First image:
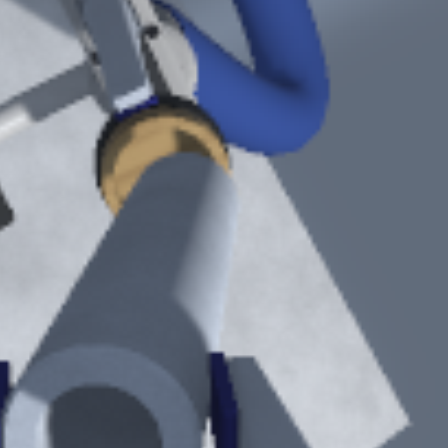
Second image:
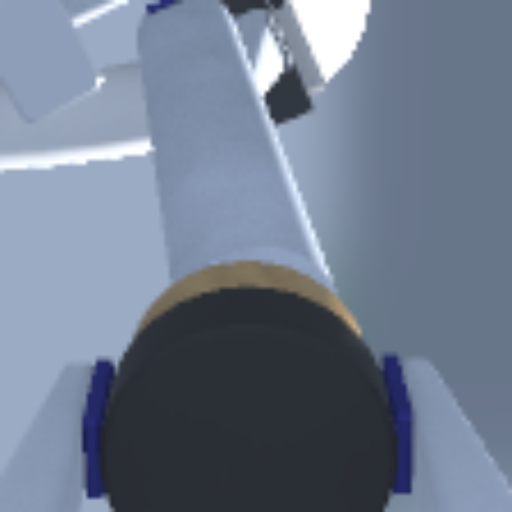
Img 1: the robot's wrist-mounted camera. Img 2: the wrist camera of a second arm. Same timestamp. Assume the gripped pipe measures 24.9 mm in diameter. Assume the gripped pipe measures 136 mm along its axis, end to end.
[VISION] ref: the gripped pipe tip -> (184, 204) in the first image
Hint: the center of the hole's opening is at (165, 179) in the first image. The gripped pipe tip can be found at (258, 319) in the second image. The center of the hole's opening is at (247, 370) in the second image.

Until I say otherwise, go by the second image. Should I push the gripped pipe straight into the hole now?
Not yet. Tilt the gripped pipe's rear end 7° right and 7° farther from the camera, pivoting on its tip. Shift the gripped pipe 1.8 mm left and 2.6 mm closer to the camera. Then push it straight in.
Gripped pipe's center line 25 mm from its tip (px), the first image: (175, 230)
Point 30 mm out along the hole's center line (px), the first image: (173, 212)
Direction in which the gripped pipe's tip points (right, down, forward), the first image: [0.12, -0.20, 0.97]
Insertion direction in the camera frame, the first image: [-0.03, -0.26, 0.97]
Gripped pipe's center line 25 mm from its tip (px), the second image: (239, 243)
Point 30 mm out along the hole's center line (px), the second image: (246, 283)
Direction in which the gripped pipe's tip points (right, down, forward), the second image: [0.12, 0.43, -0.90]
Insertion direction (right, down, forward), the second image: [0.01, 0.33, -0.95]
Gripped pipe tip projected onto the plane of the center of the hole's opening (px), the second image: (261, 386)
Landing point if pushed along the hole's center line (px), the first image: (178, 181)

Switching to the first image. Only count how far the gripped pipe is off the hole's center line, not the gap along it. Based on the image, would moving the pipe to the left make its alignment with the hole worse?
No

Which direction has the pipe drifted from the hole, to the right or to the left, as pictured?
It has drifted to the right.

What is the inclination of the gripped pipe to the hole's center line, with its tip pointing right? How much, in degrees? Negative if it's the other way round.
8
